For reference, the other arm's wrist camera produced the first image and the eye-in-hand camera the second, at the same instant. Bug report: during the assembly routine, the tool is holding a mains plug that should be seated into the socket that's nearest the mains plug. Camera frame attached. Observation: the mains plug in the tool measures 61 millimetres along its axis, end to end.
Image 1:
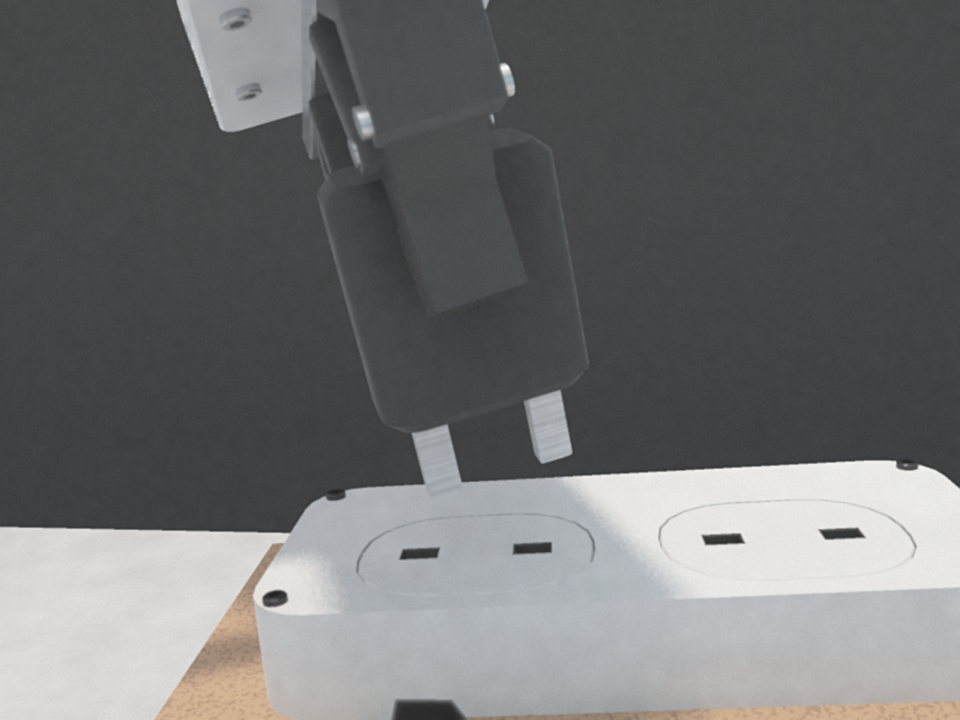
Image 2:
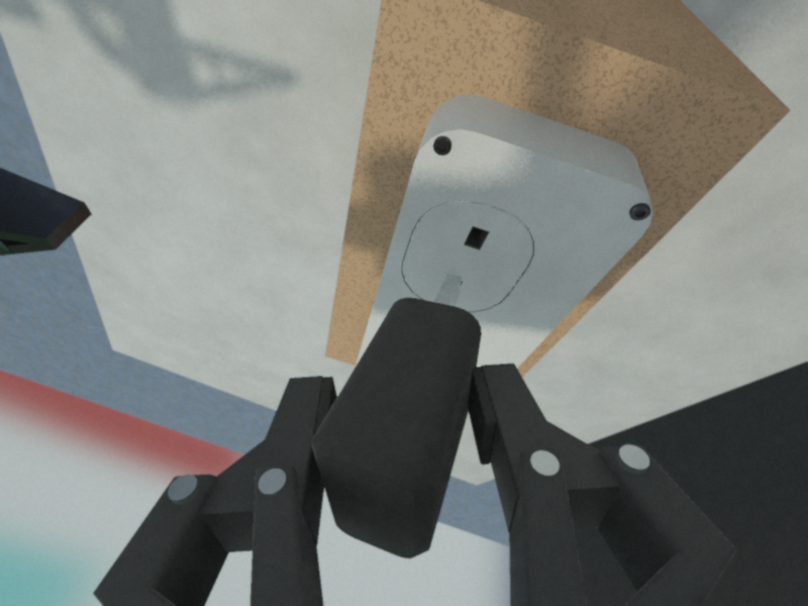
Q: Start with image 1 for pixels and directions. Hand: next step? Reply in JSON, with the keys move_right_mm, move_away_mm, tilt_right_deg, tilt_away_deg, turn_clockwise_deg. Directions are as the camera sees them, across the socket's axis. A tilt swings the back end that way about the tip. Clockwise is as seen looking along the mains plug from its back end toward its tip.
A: {"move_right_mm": -5.8, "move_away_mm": 0.3, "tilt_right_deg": 7, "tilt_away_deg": 10, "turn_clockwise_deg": 17}
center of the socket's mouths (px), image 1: (475, 550)
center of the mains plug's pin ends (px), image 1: (499, 472)
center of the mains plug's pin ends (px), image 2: (451, 312)
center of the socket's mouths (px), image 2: (463, 264)
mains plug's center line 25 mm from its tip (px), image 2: (426, 373)
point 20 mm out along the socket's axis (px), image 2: (455, 311)
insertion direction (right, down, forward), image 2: [0.21, -0.74, 0.64]
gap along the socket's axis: 1.56 cm
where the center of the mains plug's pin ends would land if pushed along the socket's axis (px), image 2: (457, 276)
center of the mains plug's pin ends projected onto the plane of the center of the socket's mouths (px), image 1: (505, 549)
